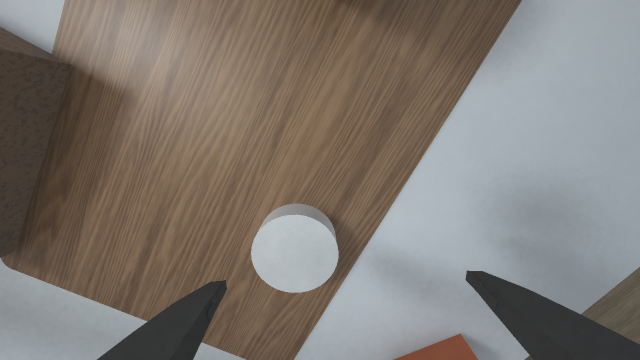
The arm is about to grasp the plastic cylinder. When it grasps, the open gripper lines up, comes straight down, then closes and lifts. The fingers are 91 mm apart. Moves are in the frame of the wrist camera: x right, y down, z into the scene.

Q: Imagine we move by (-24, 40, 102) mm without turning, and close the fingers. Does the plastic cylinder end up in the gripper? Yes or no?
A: No
